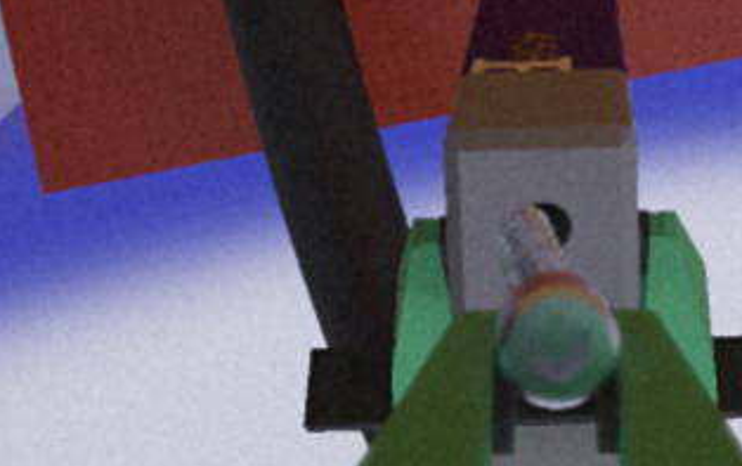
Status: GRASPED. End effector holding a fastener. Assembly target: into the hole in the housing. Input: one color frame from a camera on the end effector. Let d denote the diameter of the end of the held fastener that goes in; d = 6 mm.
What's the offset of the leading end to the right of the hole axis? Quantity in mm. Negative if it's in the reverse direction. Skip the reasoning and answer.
-2.4
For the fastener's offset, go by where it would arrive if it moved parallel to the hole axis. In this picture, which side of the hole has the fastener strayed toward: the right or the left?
It has strayed toward the left.
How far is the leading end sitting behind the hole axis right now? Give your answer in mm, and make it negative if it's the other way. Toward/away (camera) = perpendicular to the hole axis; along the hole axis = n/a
-5.6
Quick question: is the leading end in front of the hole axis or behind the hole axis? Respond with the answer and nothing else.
In front
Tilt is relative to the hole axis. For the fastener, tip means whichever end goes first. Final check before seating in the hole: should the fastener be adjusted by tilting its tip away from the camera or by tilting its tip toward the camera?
It should be adjusted by tilting its tip 15° toward the camera.
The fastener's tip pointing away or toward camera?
away
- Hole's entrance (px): (544, 227)
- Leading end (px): (523, 230)
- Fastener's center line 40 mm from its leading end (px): (557, 338)
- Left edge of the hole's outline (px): (516, 226)
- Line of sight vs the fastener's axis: 12 degrees
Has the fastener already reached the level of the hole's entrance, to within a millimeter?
No
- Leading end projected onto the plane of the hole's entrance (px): (526, 184)
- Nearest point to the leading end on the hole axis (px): (542, 277)
